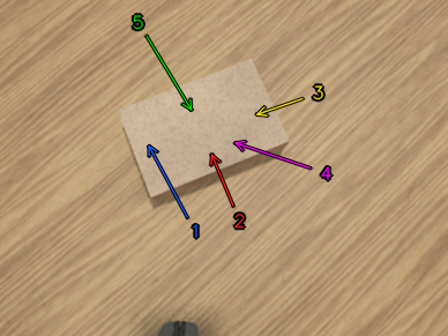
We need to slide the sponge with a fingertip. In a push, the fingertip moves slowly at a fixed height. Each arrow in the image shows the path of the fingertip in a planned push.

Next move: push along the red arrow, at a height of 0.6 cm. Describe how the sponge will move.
It slides along with almost no turn.
